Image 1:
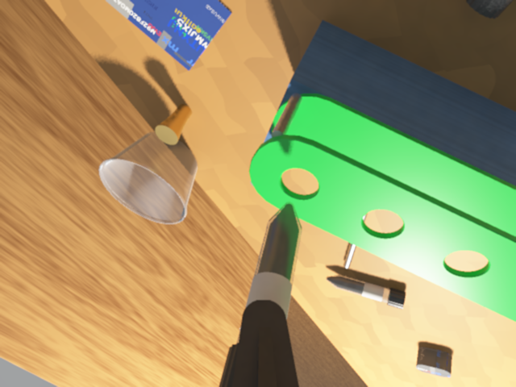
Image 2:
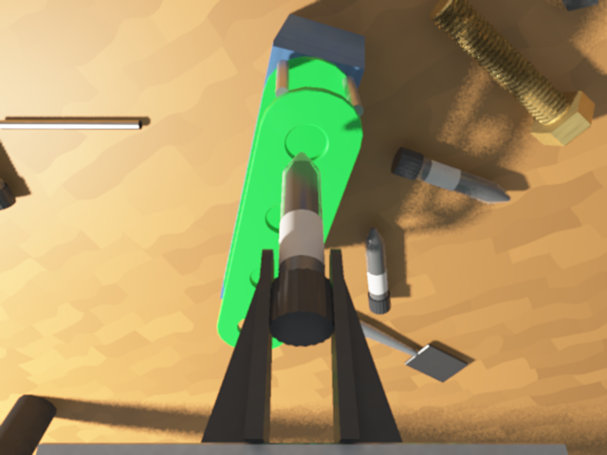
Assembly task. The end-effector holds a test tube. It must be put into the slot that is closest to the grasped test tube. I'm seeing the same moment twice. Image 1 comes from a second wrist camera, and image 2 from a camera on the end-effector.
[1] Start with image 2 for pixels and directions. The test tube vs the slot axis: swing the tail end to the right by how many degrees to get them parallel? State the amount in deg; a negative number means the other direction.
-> 2
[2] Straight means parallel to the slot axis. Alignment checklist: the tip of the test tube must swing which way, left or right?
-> left
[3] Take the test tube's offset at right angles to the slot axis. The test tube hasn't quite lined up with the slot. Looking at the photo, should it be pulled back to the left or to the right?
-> It should be pulled back to the right.
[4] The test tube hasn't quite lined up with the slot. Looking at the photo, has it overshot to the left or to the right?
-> It has overshot to the left.
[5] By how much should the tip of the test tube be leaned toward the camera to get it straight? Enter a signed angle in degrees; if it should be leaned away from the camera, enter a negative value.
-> -6°
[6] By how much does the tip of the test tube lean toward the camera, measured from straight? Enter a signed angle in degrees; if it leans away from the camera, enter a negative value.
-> 6°
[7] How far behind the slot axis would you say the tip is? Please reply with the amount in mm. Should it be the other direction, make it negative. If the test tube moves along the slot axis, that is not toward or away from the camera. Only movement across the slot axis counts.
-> -1.0
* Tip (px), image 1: (289, 204)
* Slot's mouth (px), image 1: (298, 184)
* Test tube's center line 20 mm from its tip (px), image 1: (280, 246)
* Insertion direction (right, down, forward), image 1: [0.32, -0.65, 0.69]
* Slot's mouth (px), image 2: (306, 144)
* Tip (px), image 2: (301, 155)
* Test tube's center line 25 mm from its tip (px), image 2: (301, 202)
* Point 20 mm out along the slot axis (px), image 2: (308, 172)
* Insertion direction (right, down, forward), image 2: [-0.02, -0.62, 0.78]
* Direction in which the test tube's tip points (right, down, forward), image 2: [0.00, -0.70, 0.71]
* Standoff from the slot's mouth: 9.9 mm
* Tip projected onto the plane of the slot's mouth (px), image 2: (301, 142)
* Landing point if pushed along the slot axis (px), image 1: (295, 187)
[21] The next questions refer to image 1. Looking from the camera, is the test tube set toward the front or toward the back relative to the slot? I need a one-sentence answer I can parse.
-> It is set toward the back.
